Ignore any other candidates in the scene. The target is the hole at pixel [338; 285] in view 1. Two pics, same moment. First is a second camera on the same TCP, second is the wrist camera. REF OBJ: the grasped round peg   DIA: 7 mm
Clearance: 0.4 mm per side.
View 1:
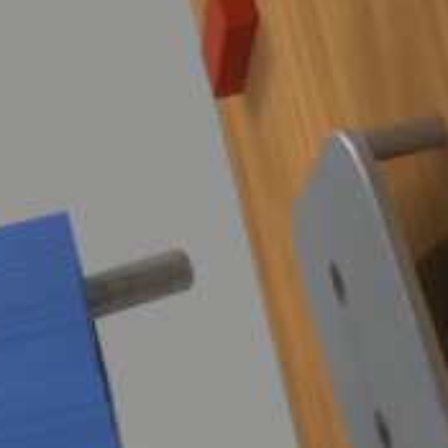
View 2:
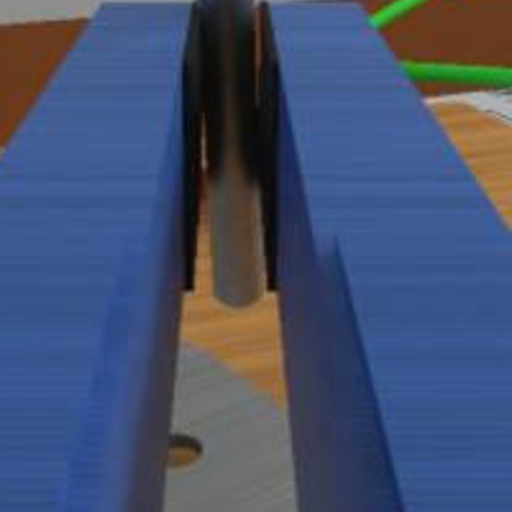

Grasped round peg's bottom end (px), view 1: (189, 266)
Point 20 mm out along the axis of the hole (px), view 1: (215, 312)
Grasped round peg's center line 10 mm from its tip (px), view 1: (130, 285)
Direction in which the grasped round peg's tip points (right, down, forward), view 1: [0.95, -0.30, 0.02]
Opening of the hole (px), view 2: (175, 449)
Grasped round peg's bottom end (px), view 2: (238, 297)
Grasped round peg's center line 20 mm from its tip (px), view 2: (232, 163)
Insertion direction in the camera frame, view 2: [0.00, 0.97, 0.23]
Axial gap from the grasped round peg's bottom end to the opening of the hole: 23 mm
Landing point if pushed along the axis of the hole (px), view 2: (238, 447)
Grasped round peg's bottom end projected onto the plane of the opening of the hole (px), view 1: (329, 234)
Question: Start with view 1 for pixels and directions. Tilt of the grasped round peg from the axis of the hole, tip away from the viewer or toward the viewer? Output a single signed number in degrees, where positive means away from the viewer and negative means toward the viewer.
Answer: 5
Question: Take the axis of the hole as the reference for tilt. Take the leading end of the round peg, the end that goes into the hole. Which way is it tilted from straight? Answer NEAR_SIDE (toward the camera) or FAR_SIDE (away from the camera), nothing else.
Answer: FAR_SIDE
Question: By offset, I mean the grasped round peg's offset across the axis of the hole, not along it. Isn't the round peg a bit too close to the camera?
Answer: Yes
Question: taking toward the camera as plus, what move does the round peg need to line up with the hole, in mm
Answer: -3 mm
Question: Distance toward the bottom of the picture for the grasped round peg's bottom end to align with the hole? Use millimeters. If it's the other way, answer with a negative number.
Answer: 8
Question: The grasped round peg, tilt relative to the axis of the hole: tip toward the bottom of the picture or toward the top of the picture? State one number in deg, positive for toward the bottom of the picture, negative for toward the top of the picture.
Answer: -5
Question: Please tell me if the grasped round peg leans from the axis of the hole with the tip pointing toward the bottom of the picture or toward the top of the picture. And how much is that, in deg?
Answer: 5° up
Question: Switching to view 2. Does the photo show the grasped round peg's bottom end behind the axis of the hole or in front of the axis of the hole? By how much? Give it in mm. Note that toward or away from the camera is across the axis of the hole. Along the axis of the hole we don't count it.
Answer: 0 mm
